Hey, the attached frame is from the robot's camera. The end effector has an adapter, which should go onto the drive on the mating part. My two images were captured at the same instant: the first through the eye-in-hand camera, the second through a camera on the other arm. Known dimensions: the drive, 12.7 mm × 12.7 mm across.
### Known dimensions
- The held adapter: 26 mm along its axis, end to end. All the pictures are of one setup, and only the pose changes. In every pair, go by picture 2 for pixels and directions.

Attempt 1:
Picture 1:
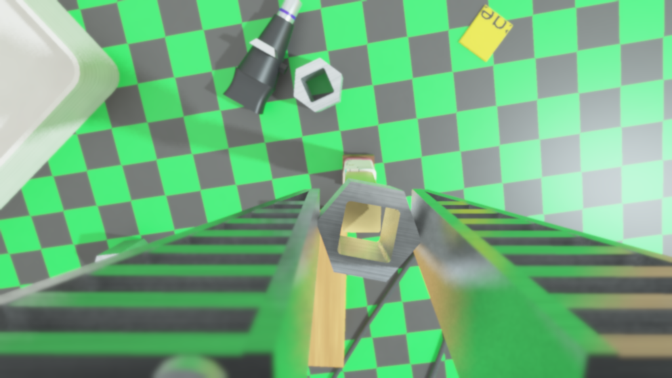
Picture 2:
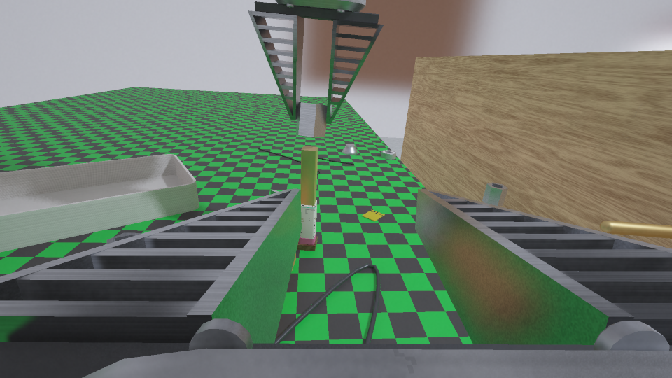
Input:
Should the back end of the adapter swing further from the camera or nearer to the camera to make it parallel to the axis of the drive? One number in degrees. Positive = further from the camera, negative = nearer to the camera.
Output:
-8
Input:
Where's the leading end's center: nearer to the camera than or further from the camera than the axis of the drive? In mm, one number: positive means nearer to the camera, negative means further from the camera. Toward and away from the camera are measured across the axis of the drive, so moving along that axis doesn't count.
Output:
-1.7
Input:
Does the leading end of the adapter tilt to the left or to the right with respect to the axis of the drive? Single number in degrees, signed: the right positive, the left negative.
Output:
-3
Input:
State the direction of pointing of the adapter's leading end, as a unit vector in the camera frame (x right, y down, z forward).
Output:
[-0.11, 0.96, 0.26]

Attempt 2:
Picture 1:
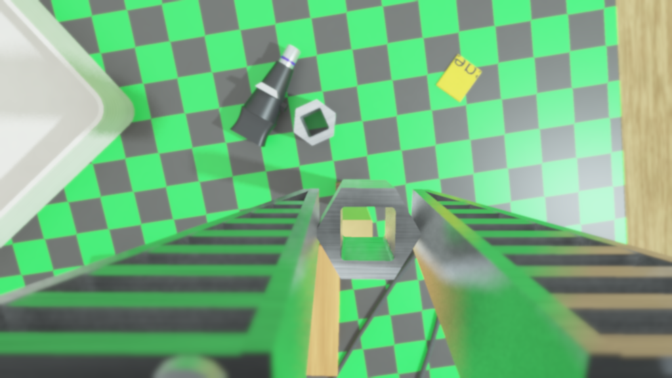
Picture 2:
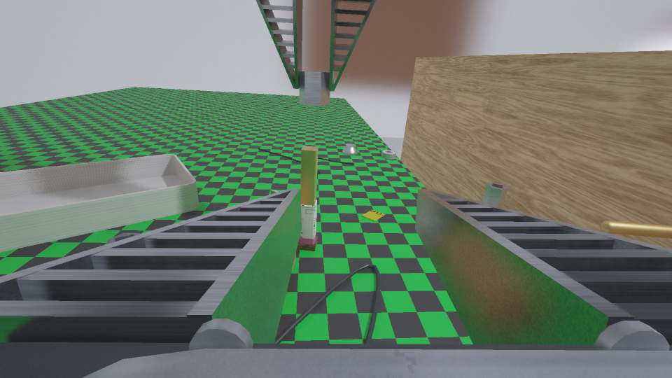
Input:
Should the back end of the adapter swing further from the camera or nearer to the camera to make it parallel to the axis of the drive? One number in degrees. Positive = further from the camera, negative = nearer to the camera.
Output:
-3
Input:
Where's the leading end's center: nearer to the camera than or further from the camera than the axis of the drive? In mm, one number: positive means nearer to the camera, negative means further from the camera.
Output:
-15.3
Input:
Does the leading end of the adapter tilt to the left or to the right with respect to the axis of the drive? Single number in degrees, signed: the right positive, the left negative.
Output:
1
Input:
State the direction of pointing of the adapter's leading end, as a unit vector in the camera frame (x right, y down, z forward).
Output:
[-0.03, 0.94, 0.34]

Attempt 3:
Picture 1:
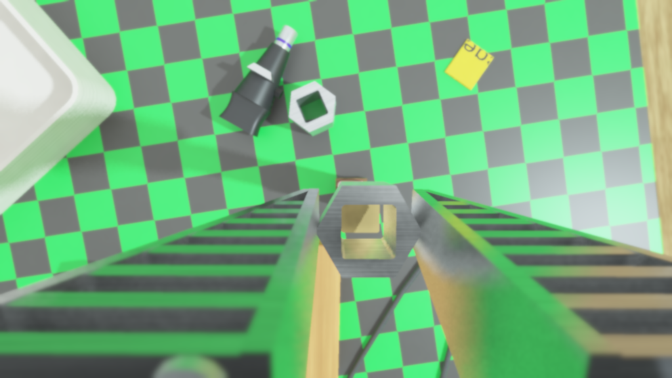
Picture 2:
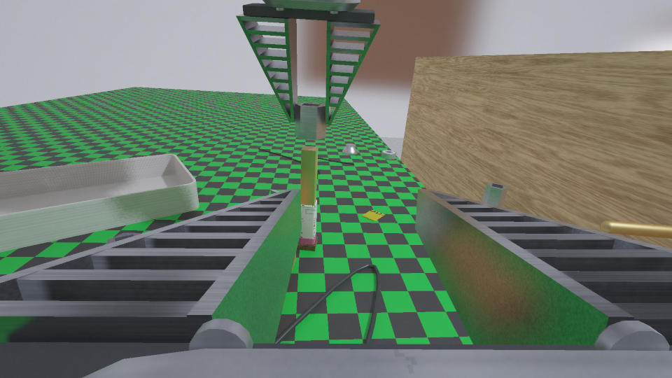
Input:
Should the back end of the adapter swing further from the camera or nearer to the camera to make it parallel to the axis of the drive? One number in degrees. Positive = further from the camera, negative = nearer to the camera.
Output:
0
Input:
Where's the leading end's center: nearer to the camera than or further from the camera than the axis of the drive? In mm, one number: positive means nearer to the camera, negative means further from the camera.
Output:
0.0
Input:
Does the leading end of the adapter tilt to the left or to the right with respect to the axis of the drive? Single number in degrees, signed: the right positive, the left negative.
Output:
0
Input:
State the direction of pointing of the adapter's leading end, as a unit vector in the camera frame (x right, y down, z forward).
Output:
[-0.06, 0.92, 0.39]
